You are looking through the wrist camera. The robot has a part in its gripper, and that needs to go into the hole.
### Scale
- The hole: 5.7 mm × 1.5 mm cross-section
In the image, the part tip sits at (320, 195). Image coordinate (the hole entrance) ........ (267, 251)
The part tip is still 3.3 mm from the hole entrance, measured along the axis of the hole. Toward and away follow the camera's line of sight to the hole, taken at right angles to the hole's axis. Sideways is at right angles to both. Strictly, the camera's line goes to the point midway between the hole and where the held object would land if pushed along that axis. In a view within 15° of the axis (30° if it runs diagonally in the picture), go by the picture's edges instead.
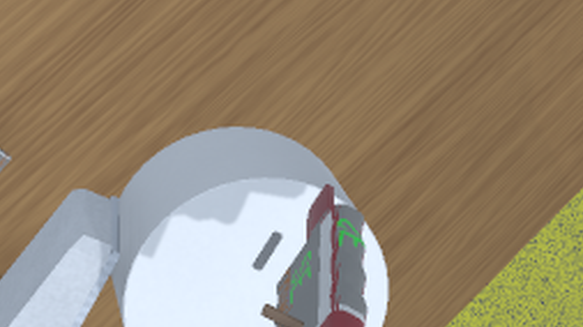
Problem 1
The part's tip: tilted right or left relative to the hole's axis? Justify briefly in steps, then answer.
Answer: Tip at (320, 195)
30 mm back along its center line: (318, 323)
If it were straight, that would be at (384, 295)
The difference has a component of 71.5 px left
At about 9.5 px/mm, that's 71.5 / 9.5 = 7.5 mm
Its rear end leans asin(7.5 / 30) = 14° that way, so its tip points right
Answer: Right

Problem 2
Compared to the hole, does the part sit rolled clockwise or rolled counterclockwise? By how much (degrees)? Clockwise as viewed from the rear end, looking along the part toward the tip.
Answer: 2 degrees counterclockwise

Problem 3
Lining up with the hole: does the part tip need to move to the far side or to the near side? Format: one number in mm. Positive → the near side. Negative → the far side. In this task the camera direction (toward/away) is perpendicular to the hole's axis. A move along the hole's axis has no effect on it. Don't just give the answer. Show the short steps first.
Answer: Tip at (320, 195), hole at (267, 251)
Gap along the axis ≈ 3.3 mm
Pushed straight in, it lands at (314, 186)
Its miss has a component of 33.3 px to the near side
Scale that way ≈ 7.24 px/mm
Offset = 33.3 / 7.24 = 4.6 mm
Answer: -4.6
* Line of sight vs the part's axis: 27 degrees
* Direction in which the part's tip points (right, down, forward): [-0.05, -0.51, 0.86]
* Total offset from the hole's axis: 10.3 mm
